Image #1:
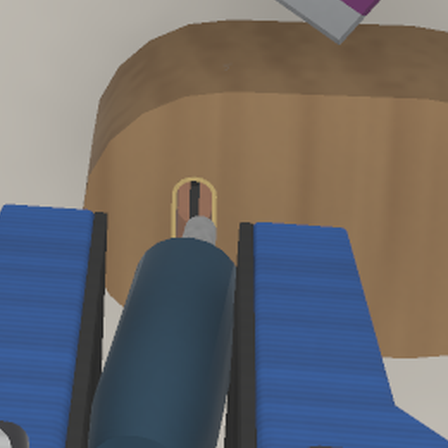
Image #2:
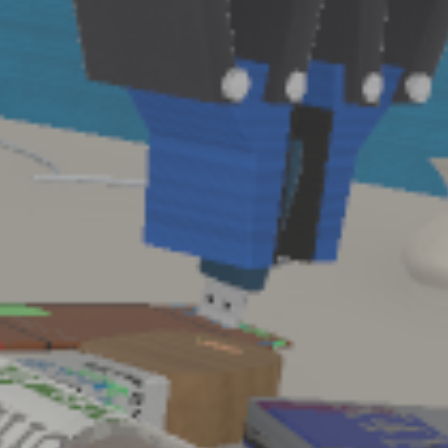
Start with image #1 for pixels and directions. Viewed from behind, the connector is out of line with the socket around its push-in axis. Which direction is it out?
Clockwise

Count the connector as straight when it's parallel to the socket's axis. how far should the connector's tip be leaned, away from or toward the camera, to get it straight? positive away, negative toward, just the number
-7°

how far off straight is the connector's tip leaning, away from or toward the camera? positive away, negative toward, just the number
+7°

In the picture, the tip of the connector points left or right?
right

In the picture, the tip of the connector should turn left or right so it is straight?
left
